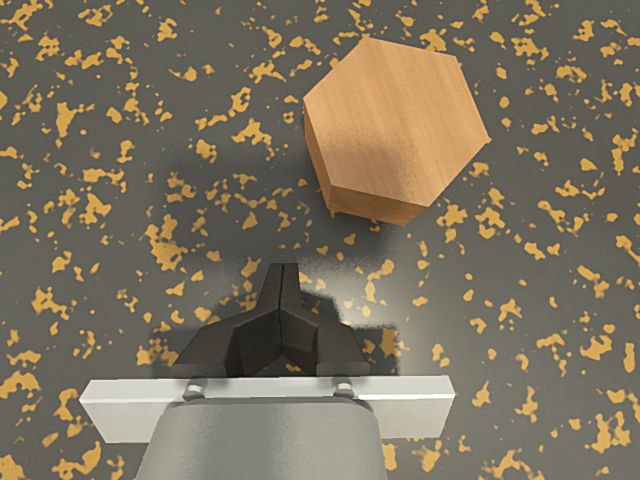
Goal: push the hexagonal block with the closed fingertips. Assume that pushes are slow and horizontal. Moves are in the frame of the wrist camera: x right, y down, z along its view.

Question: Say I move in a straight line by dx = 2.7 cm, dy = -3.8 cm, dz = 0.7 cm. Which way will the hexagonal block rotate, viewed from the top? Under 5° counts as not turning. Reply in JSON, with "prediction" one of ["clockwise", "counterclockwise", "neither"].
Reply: {"prediction": "neither"}
